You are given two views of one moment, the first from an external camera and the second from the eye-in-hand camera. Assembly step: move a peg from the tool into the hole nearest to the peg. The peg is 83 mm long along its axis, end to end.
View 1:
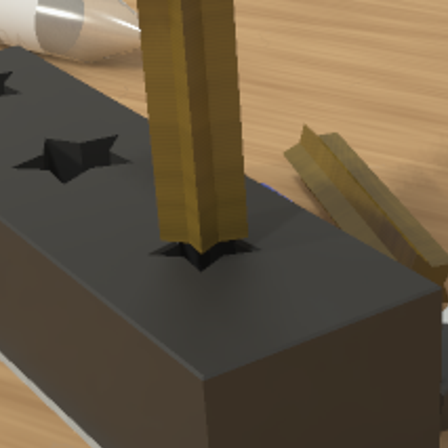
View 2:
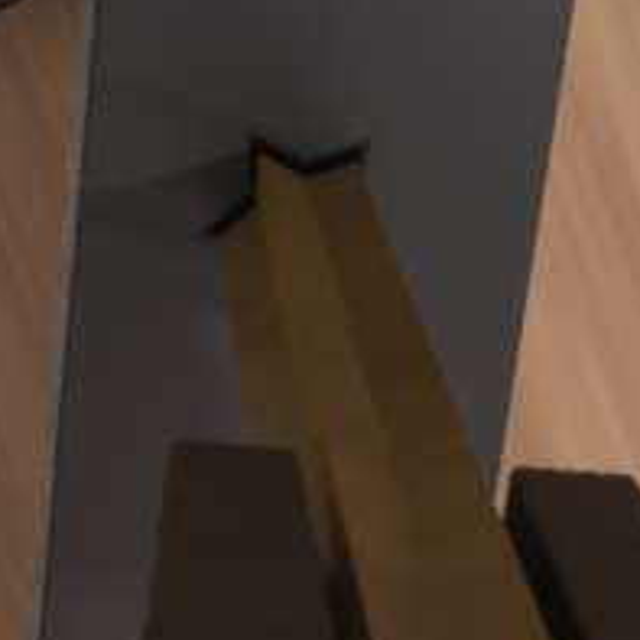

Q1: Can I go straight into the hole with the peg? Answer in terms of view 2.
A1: Yes. It's lined up and straight, so slide it straight in.
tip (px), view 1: (205, 232)
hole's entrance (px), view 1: (205, 244)
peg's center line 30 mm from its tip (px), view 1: (191, 57)
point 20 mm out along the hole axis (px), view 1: (196, 131)
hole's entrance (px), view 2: (298, 215)
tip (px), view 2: (300, 221)
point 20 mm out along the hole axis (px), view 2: (321, 297)
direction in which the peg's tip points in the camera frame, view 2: [-0.02, -0.25, 0.97]
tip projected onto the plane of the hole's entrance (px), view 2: (298, 214)
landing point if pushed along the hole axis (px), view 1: (206, 244)
